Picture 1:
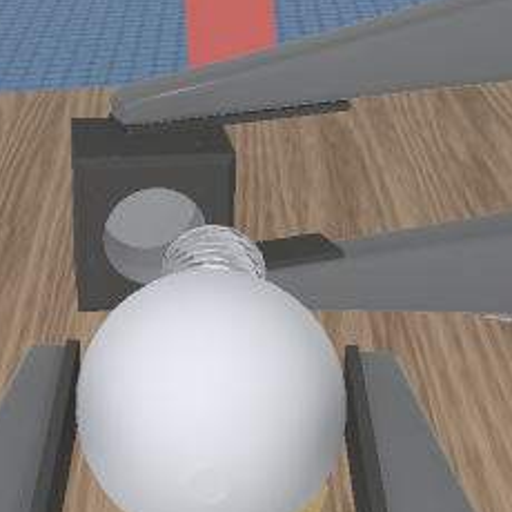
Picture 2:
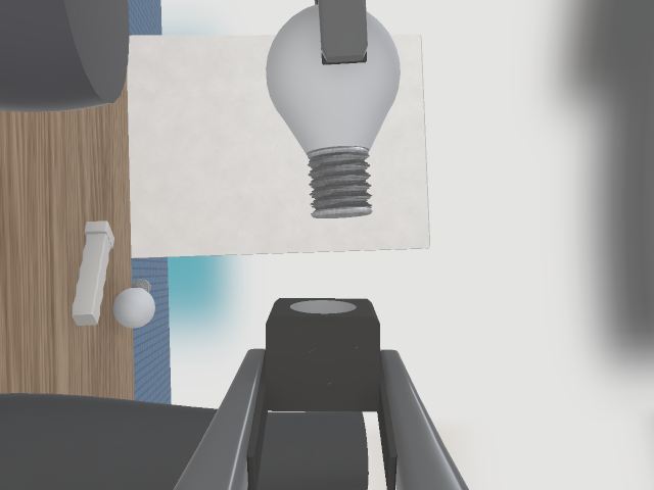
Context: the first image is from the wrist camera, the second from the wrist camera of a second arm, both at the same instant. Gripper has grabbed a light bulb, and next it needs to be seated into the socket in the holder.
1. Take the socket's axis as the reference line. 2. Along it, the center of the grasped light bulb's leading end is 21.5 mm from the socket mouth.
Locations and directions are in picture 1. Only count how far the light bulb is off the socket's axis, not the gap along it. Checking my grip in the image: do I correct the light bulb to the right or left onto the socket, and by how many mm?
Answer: Left, 6.5 mm
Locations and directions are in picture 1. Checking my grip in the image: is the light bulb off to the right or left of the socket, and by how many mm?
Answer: Right, 6.5 mm
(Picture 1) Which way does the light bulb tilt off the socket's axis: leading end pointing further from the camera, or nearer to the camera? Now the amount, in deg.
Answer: Nearer, 1.7°
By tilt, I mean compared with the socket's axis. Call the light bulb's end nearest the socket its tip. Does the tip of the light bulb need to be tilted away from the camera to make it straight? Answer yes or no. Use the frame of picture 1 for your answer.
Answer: yes
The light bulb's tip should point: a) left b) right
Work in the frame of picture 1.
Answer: a
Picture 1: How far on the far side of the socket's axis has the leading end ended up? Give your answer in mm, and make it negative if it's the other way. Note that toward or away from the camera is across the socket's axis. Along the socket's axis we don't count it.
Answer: -2.4
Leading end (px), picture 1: (213, 269)
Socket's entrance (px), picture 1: (155, 236)
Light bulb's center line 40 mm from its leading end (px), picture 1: (210, 449)
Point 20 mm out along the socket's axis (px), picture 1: (169, 294)
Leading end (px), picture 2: (341, 215)
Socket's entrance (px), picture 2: (323, 306)
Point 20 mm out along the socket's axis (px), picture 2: (323, 220)
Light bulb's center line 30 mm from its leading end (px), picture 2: (333, 80)
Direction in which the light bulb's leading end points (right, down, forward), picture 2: [0.06, 1.00, -0.04]
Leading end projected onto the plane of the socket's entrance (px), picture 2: (340, 311)
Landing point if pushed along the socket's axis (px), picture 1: (193, 210)
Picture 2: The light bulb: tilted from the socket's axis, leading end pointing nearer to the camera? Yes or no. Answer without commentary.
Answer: Yes
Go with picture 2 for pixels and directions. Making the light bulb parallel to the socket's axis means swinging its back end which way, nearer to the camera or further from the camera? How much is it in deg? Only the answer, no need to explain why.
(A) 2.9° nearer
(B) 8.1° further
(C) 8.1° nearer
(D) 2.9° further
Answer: C
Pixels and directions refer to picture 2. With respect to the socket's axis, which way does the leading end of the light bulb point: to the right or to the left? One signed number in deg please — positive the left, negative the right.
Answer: -4.0
